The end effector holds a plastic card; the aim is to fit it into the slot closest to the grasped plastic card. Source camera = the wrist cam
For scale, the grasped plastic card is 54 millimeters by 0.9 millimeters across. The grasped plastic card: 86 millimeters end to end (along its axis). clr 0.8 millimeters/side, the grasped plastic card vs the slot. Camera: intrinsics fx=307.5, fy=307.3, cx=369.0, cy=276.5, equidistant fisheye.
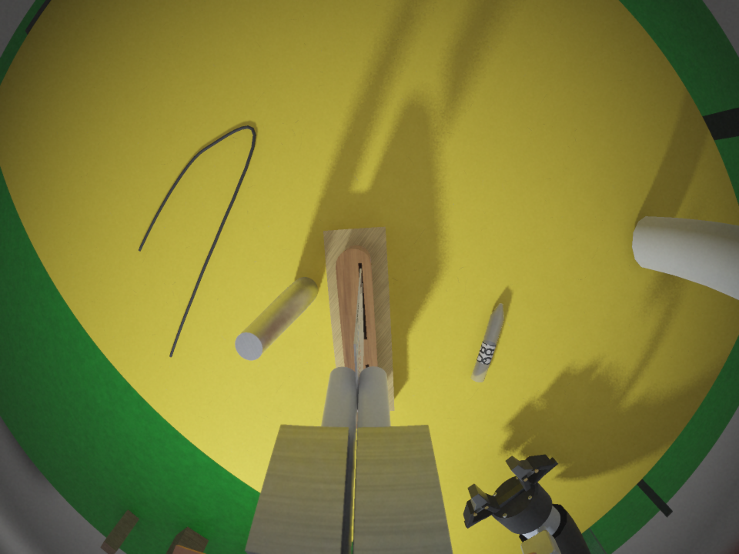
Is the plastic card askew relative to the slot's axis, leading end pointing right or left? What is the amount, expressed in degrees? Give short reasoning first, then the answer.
Leading end at [362, 307]
50 mm back along its center line: [360, 350]
If it were straight, that would be at [360, 333]
The difference has a component of 0.2 px left
At about 2.01 px/mm, that's 0.2 / 2.01 = 0.1 mm
Its tail end leans asin(0.1 / 50) = 0° that way
Answer: 0°
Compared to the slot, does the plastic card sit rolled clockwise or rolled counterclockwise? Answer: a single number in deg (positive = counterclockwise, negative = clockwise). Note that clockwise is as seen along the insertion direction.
-3
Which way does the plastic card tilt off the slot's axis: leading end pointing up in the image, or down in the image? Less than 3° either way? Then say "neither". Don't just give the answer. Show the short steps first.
Leading end at [362, 307]
50 mm back along its center line: [360, 350]
If it were straight, that would be at [360, 333]
The difference has a component of 18.1 px down in the image
At about 1.86 px/mm, that's 18.1 / 1.86 = 9.7 mm
Its tail end leans asin(9.7 / 50) = 11° that way, so its leading end points up in the image
Answer: up
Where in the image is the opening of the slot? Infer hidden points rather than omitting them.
[362, 302]
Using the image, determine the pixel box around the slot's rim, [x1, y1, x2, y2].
[358, 262, 367, 339]
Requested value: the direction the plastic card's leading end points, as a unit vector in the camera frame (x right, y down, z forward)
[0.00, -0.34, 0.94]
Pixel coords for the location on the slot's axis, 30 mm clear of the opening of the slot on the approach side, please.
[361, 313]
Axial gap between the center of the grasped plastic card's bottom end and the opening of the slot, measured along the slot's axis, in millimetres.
Unclear from nearly end-on: about 3 to 26 mm. A look from the side would settle it.
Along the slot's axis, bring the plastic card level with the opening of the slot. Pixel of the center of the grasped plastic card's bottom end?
[362, 302]
